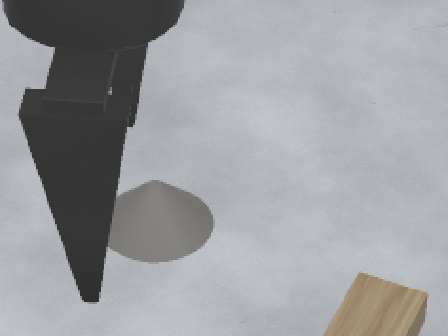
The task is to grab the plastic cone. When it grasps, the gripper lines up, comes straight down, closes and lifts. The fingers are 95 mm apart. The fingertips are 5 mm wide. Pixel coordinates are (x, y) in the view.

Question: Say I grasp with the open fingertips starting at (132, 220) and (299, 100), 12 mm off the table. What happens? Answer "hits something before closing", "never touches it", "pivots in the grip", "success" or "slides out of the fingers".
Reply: slides out of the fingers
